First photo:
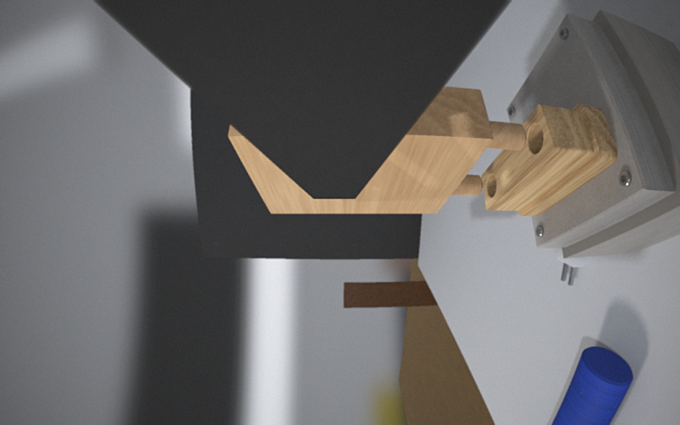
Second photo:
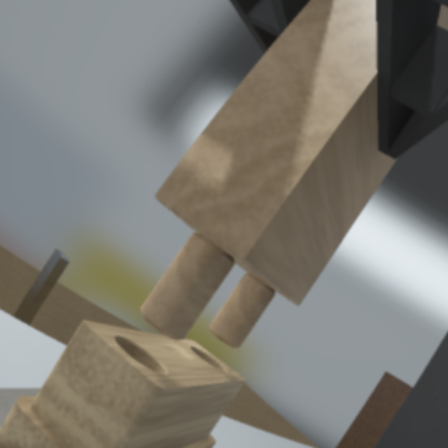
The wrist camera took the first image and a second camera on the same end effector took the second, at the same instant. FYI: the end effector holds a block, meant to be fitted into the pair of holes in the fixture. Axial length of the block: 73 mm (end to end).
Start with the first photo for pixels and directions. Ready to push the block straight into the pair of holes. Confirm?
Yes. It's lined up and straight, so slide it straight in.
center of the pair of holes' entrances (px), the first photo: (510, 164)
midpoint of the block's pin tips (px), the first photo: (497, 164)
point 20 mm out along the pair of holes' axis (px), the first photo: (452, 162)
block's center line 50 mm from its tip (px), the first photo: (334, 160)
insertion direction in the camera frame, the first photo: [1.00, 0.00, 0.00]
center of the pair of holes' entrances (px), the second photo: (181, 357)
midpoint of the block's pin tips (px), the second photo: (196, 334)
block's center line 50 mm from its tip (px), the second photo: (361, 98)
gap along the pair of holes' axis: 5 mm
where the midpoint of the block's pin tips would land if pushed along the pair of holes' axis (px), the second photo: (181, 357)
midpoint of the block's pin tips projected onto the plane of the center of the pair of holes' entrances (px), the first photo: (510, 164)
